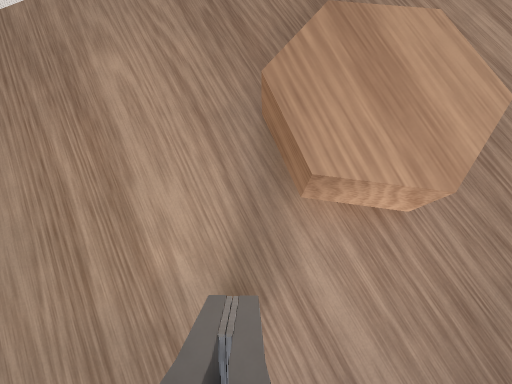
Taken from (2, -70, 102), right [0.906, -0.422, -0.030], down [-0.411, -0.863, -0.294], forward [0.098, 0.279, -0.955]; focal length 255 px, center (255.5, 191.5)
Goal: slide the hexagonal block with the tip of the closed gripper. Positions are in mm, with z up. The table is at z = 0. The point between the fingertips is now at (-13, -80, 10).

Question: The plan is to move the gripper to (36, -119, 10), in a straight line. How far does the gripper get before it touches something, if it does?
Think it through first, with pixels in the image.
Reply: Path of the gripper's tip: (233, 321) to (434, 373)
Height above the table: 10 mm to 10 mm
Nothing is in the way.
Answer: All the way
